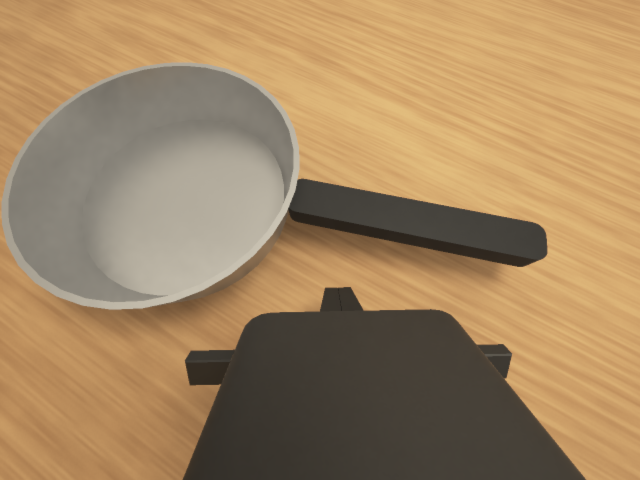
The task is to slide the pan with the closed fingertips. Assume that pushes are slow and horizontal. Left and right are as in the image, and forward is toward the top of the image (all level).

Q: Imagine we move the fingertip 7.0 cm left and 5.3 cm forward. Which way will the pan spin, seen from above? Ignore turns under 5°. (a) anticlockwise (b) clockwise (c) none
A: c
